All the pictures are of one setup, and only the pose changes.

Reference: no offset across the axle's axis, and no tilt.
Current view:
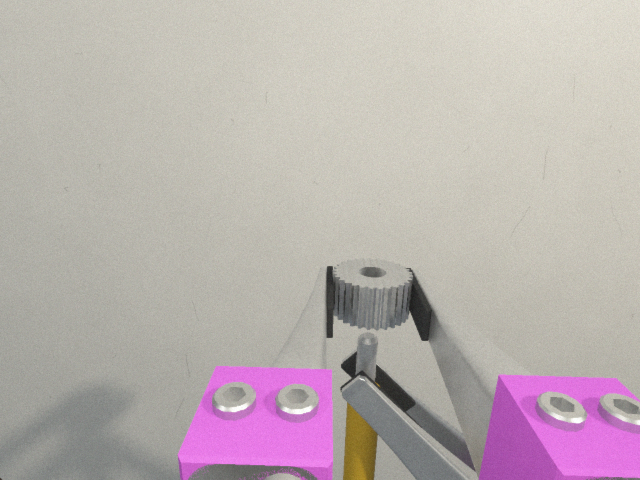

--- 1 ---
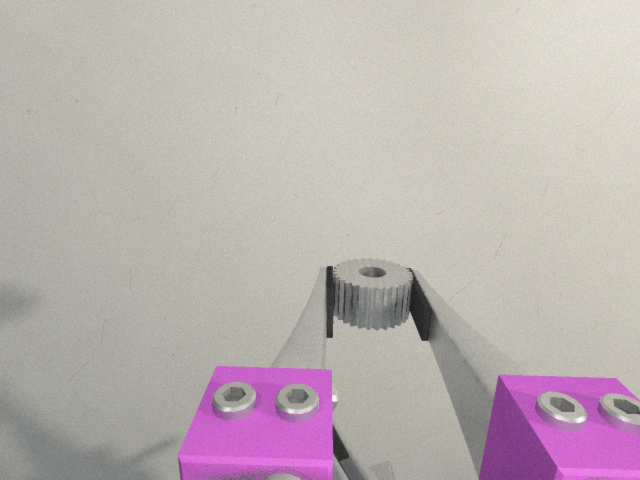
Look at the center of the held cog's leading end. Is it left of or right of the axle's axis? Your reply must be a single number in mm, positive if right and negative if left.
-0.7
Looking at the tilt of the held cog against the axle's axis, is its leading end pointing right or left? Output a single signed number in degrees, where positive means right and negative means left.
19.4

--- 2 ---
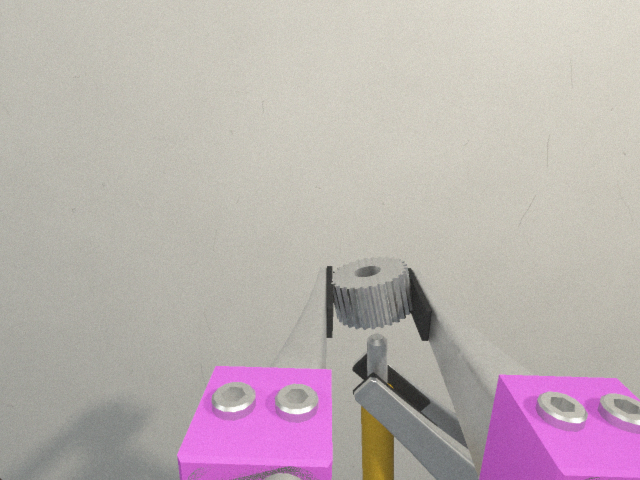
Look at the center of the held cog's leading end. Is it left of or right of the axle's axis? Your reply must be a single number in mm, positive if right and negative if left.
-0.6
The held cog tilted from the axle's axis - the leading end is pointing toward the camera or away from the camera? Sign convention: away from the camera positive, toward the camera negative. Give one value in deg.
0.0
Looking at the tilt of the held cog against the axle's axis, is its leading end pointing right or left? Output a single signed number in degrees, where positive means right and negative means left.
9.4

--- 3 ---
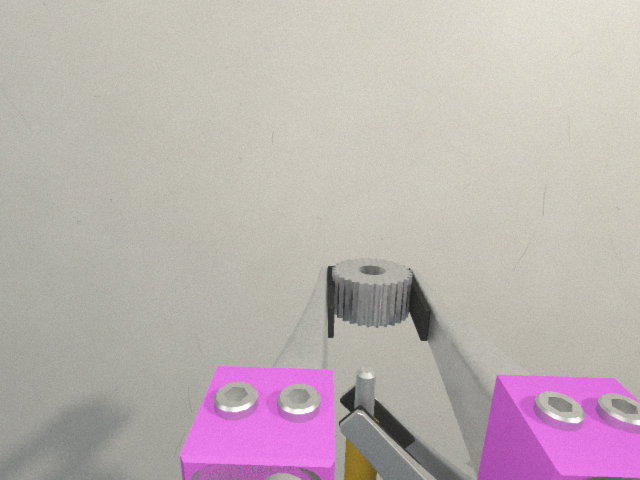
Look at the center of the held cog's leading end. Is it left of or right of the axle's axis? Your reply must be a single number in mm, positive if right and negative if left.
-0.1
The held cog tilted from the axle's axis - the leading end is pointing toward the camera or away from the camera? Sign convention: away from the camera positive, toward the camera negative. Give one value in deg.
2.1
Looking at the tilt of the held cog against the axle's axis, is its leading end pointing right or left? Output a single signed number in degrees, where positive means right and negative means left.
-0.1

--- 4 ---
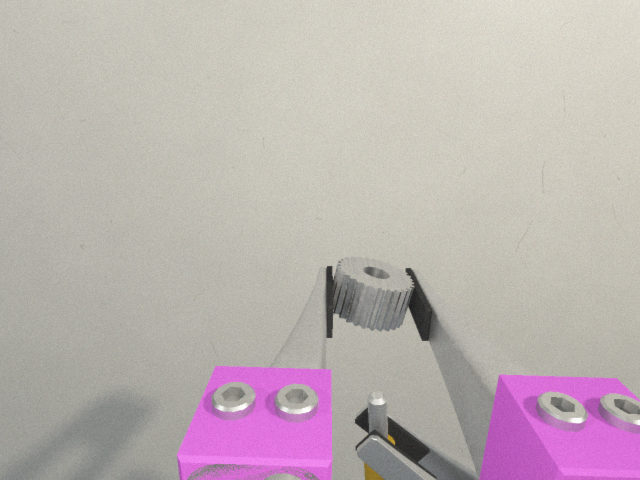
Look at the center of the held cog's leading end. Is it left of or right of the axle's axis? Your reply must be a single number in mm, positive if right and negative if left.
-2.5
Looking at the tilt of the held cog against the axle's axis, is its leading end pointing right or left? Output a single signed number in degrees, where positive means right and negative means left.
-17.0

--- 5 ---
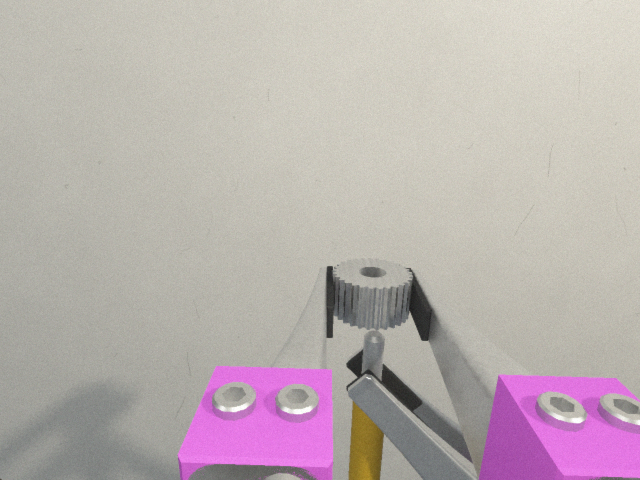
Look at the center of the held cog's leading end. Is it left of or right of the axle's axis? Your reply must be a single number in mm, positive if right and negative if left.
-1.8
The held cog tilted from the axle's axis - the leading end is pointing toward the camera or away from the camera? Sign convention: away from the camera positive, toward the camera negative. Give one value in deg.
0.0
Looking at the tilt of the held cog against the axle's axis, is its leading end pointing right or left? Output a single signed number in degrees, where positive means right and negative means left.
0.0

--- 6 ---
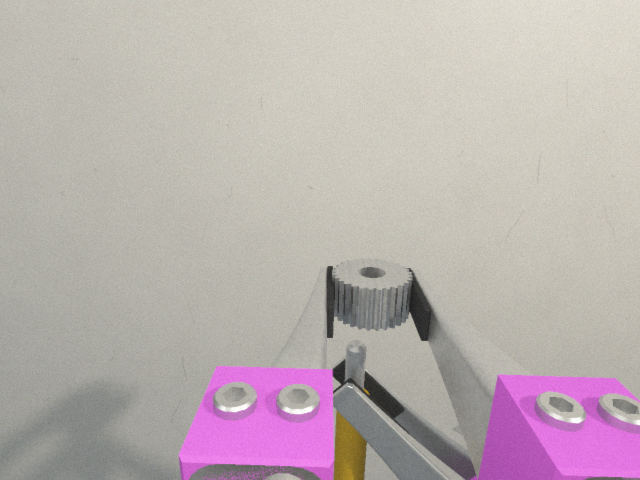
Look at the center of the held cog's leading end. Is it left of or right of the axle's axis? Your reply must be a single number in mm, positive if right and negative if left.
3.3
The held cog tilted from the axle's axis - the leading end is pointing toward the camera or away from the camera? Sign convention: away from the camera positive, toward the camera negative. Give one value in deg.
0.6
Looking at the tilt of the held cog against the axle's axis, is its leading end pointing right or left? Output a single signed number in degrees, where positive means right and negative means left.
0.7

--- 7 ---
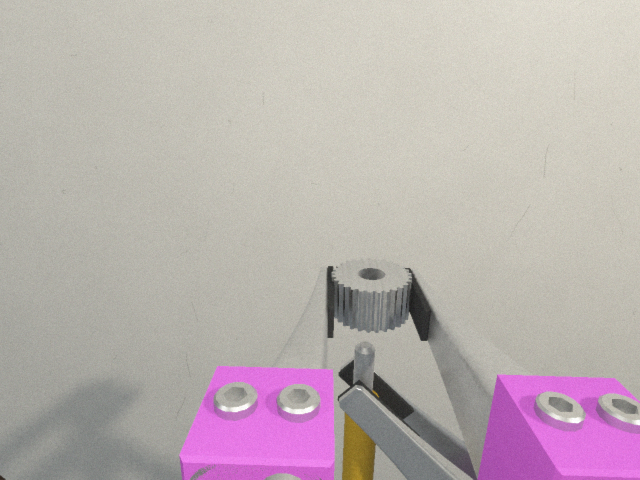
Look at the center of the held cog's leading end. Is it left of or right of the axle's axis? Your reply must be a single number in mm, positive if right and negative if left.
0.8
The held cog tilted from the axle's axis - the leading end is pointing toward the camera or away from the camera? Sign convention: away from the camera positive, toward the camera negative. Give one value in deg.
1.9
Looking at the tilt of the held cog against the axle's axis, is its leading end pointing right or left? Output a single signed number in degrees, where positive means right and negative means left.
0.8
